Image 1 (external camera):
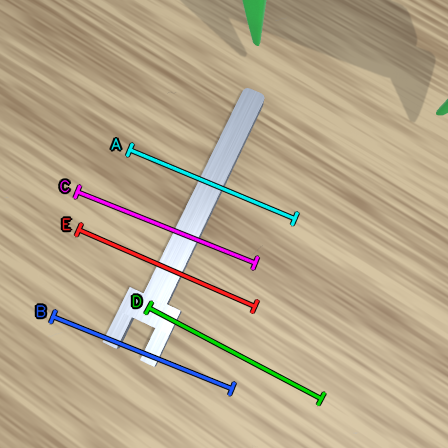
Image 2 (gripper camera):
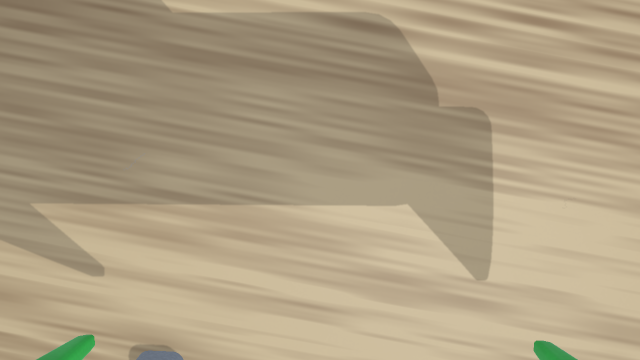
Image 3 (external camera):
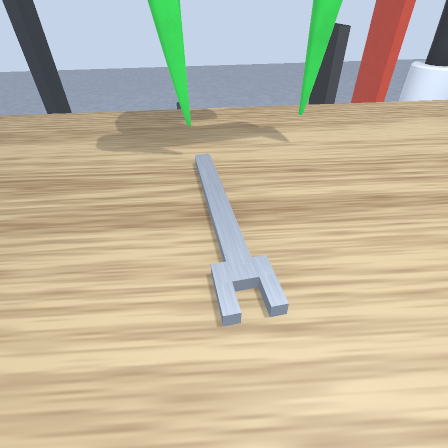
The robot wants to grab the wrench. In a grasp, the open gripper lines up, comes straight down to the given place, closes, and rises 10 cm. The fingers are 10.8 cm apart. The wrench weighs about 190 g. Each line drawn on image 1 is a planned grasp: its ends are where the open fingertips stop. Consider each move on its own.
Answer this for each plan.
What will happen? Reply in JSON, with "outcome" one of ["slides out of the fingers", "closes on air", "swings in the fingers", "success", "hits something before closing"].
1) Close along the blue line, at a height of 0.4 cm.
{"outcome": "success"}
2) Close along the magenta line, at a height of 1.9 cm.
{"outcome": "closes on air"}
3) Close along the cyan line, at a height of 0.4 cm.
{"outcome": "success"}
